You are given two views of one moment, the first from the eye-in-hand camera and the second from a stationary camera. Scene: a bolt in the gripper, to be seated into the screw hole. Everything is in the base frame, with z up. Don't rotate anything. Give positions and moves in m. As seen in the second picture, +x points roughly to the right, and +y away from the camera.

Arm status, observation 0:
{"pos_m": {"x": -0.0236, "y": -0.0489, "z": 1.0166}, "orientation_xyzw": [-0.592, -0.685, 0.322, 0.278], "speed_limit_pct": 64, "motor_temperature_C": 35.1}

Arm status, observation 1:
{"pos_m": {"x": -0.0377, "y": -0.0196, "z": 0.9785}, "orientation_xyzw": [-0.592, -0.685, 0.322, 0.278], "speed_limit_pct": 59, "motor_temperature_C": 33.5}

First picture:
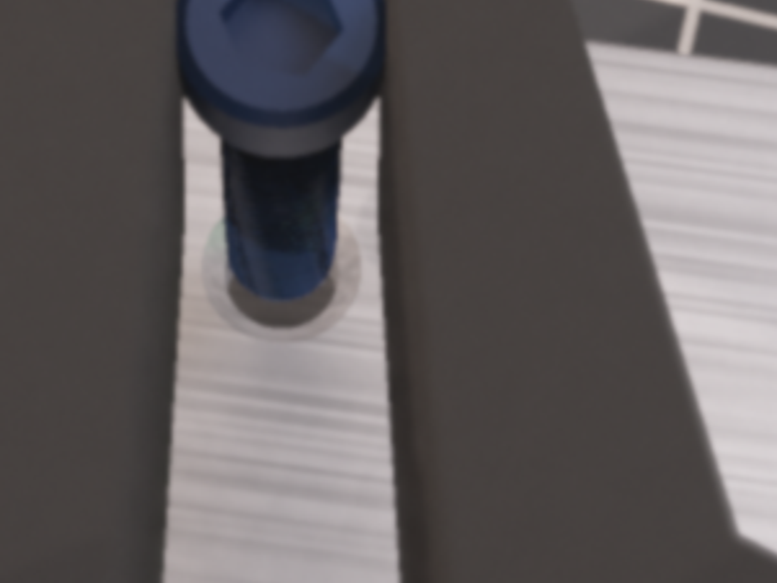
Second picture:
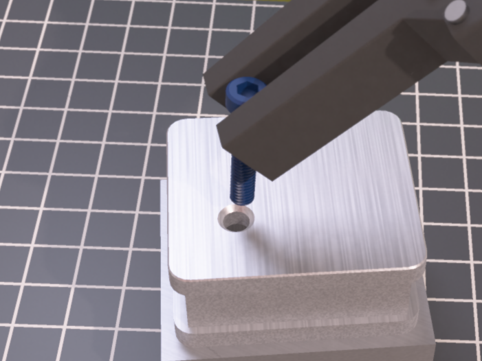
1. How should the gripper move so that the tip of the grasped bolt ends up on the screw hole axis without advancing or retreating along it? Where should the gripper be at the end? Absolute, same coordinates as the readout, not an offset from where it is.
{"x": -0.0393, "y": -0.0198, "z": 0.9785}
